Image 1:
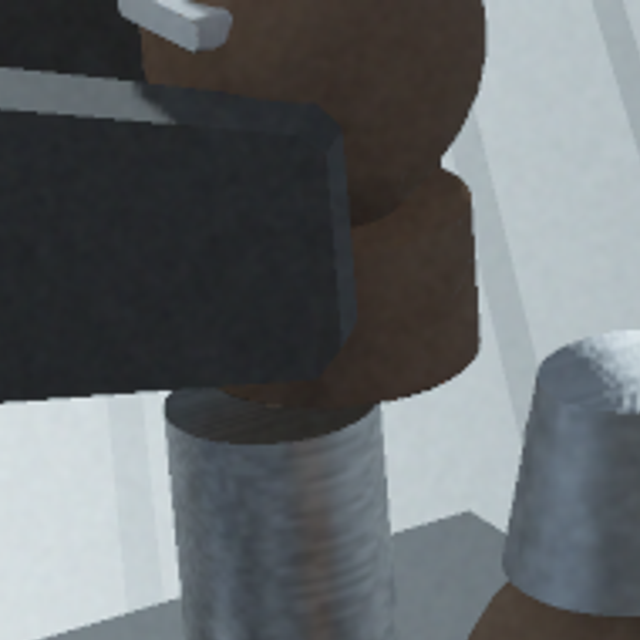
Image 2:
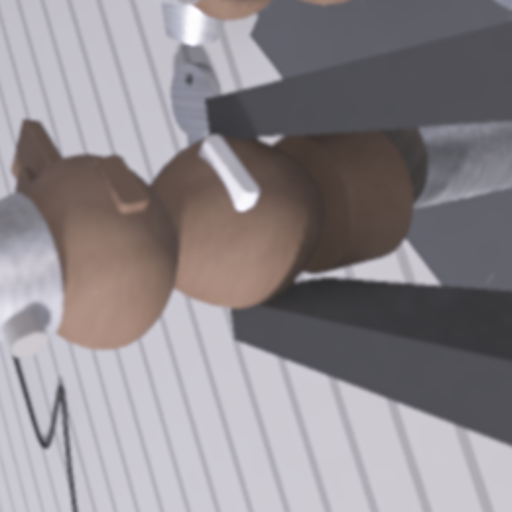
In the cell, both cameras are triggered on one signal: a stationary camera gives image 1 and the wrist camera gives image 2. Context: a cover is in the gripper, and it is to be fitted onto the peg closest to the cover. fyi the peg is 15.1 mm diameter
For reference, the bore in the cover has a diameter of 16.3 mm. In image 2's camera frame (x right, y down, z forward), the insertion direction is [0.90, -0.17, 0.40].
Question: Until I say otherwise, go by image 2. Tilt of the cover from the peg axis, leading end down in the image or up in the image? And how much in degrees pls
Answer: Up, 1 degree

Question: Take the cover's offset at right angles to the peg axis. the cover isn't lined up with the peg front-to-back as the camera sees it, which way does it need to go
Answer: forward, toward the camera

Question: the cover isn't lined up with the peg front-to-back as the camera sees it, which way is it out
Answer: back, away from the camera

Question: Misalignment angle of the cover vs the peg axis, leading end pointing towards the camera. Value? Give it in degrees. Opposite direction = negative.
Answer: 0
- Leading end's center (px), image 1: (338, 355)
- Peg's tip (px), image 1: (271, 400)
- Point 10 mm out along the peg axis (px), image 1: (260, 266)
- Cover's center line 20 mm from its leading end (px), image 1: (317, 83)
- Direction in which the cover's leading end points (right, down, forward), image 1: [0.04, 0.88, 0.46]
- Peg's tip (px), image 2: (388, 159)
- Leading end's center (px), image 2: (363, 191)
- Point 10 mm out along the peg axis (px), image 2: (332, 170)
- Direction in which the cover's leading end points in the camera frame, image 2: [0.90, -0.18, 0.40]
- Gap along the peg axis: 1.7 mm
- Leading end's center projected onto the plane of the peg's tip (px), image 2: (372, 189)
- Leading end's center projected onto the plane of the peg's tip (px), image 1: (340, 377)
